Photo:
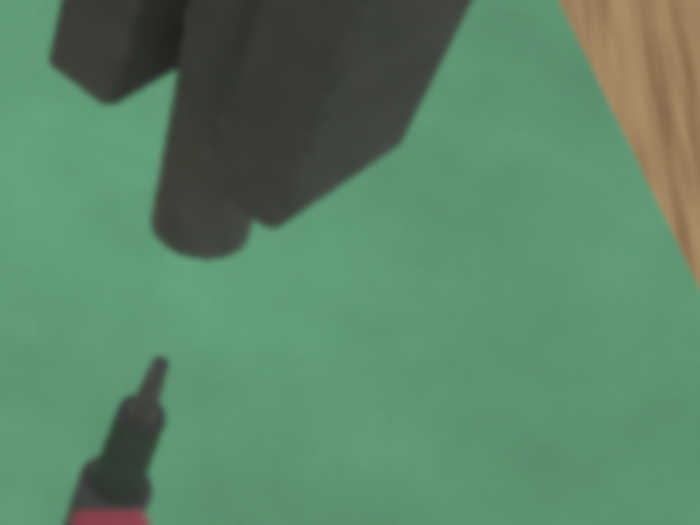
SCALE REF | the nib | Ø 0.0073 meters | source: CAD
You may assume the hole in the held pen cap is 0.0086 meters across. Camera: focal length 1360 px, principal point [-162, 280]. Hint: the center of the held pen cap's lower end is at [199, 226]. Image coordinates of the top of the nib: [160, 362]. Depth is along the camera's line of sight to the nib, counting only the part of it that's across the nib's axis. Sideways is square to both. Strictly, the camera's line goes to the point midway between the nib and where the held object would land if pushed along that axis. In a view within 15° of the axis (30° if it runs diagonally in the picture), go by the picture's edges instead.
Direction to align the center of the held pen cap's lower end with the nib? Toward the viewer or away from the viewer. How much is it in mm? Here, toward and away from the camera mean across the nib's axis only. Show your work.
Bottom at [199, 226], nib at [160, 362]
Gap along the axis ≈ 19.3 mm
Pushed straight on, it lands at [162, 329]
Its miss has a component of 32.4 px away from the viewer
Scale that way ≈ 5.96 px/mm
Offset = 32.4 / 5.96 = 5.4 mm
Answer: 5.4 mm toward
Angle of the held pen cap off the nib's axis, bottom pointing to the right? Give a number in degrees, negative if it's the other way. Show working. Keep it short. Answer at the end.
Bottom at [199, 226]
30 mm back along its center line: [245, 15]
If it were straight, that would be at [272, 24]
The difference has a component of 28.3 px to the left
At about 10.15 px/mm, that's 28.3 / 10.15 = 2.8 mm
Its rear end leans asin(2.8 / 30) = 5° that way, so its bottom points to the right
Answer: 5
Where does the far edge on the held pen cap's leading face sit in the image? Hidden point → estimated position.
[211, 195]
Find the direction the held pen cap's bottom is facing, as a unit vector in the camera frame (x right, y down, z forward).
[0.04, 0.69, 0.73]
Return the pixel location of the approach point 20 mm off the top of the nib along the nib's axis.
[200, 257]
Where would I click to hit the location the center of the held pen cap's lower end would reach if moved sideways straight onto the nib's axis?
[198, 261]
